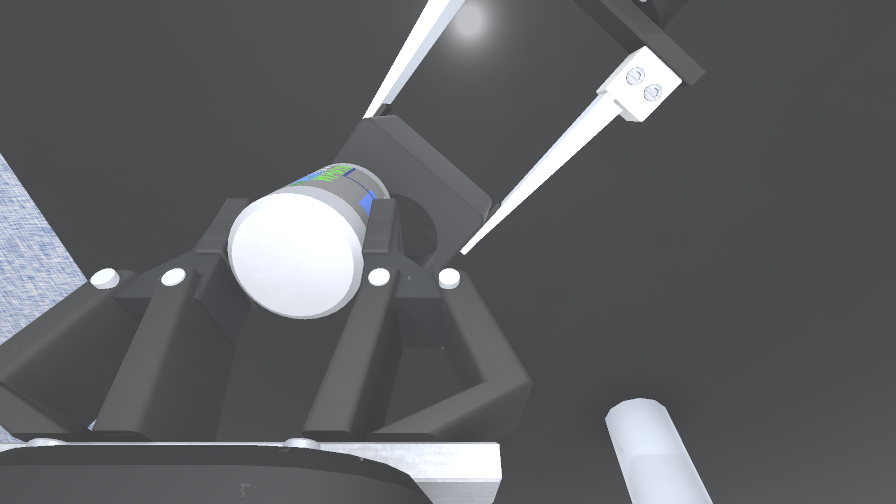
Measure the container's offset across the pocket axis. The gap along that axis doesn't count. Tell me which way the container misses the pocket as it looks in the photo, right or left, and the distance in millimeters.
Left, 15 millimeters
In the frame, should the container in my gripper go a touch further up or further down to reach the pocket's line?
down
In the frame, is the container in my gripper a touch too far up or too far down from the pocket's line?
up
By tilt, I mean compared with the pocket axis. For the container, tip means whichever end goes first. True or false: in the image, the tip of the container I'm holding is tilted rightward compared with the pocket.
False
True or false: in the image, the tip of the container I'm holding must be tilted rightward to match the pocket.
True
